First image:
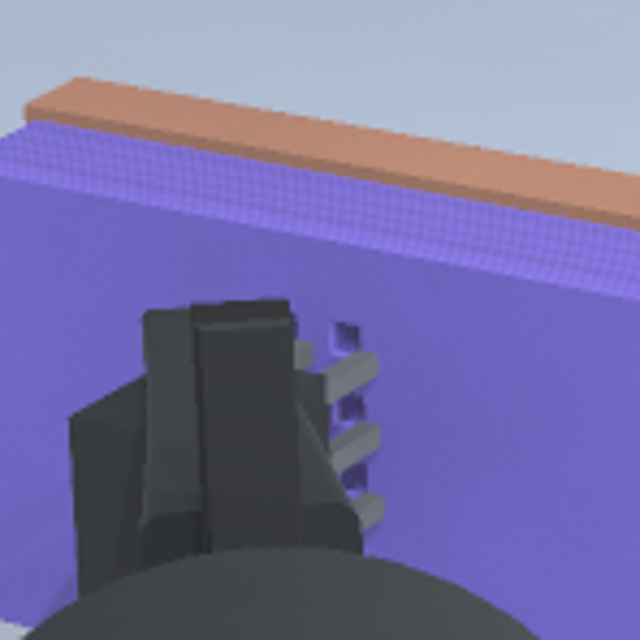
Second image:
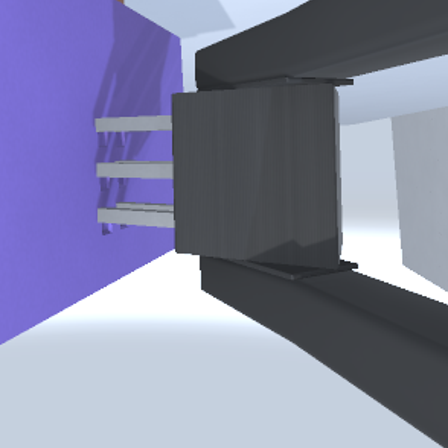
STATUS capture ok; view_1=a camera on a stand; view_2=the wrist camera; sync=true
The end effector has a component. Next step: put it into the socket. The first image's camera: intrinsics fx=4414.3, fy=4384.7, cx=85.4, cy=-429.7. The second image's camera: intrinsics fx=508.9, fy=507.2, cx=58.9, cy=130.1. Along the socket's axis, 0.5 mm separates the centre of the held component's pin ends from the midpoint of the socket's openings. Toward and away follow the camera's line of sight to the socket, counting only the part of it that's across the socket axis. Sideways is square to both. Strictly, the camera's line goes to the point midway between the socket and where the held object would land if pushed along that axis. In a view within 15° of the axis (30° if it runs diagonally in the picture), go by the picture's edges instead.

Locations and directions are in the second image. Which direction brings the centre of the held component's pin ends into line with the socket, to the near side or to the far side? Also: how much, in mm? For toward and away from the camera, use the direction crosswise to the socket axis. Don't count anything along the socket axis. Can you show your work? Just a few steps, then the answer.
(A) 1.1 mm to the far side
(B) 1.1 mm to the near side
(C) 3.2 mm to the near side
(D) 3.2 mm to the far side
The second image: tip at [109, 168], socket at [113, 178]
The first image: tip at [339, 427], socket at [316, 403]
Let g be the gap along the axis, d the offset away from the second image's camera, and s the offset downward in the second image
s ≈ -1.9 mm
In the second image it looks -0.8 mm out along the axis: 0.91 g + 0.42 d = -0.8
In the first image it looks 3.5 mm across the axis (down is positive): -0.65 d - 0.76 s = 3.5
Solving: g = 0.6 mm, d = -3.2 mm
Answer: D
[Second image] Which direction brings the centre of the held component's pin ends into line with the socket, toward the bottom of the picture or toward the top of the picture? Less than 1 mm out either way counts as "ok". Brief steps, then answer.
Tip at [109, 168], socket at [113, 178]
Gap along the axis ≈ 0.5 mm
Pushed straight in, it lands at [106, 168]
Its miss has a component of 10.1 px toward the top of the picture
Scale that way ≈ 5.31 px/mm
Offset = 10.1 / 5.31 = 1.9 mm
Answer: Down
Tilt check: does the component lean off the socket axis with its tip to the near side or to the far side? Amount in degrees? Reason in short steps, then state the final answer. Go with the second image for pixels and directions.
Tip at [109, 168]
30 mm back along its center line: [284, 170]
If it were straight, that would be at [284, 163]
The difference has a component of 0.1 px to the far side
At about 0.86 px/mm, that's 0.1 / 0.86 = 0.1 mm
Its rear end leans asin(0.1 / 30) = 0° that way
Answer: 0°
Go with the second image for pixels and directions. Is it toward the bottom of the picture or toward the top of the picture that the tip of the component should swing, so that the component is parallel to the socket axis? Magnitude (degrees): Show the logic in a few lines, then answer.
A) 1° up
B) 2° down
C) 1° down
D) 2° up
Tip at [109, 168]
30 mm back along its center line: [284, 170]
If it were straight, that would be at [284, 163]
The difference has a component of 7.5 px toward the bottom of the picture
At about 6.44 px/mm, that's 7.5 / 6.44 = 1.2 mm
Its rear end leans asin(1.2 / 30) = 2° that way, so its tip points toward the top of the picture
Answer: B
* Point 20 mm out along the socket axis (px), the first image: [214, 472]
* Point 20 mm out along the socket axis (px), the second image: [220, 176]
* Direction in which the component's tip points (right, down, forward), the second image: [-0.86, 0.02, 0.51]
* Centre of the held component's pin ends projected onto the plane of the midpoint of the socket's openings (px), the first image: [341, 425]
